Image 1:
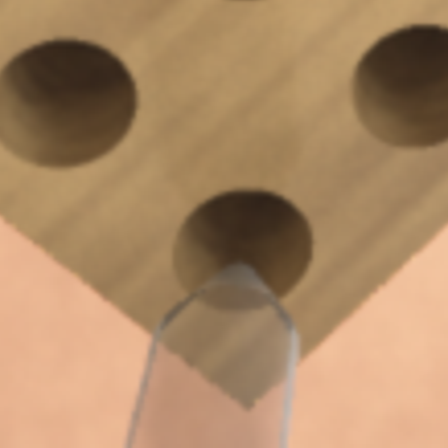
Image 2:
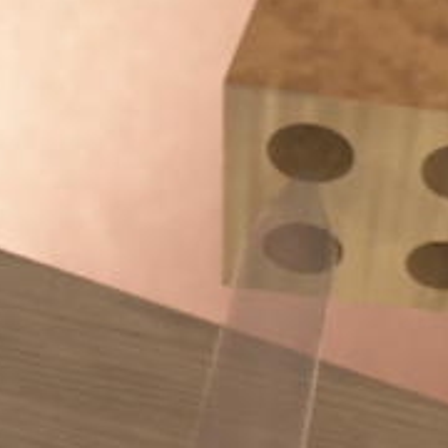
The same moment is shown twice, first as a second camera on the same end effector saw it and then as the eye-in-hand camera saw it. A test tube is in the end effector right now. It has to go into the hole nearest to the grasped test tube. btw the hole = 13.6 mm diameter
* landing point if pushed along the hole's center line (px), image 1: [242, 251]
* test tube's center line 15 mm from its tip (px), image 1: [219, 377]

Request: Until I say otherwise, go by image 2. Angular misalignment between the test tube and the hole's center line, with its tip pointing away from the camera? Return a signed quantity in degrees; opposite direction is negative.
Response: -3

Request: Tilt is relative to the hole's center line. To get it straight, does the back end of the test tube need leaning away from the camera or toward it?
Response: Toward the camera
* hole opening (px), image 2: [310, 153]
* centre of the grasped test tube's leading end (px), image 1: [237, 279]
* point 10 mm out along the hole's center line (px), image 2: [295, 208]
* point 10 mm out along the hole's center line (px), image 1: [232, 317]
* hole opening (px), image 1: [243, 250]

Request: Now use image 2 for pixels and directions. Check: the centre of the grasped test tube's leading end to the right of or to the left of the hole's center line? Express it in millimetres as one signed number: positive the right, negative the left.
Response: 0.1
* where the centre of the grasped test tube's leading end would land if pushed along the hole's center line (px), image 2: [311, 153]

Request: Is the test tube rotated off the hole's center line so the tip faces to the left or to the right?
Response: left

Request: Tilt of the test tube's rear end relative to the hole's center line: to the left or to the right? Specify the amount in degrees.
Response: 3 degrees right
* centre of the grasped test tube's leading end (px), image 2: [304, 176]
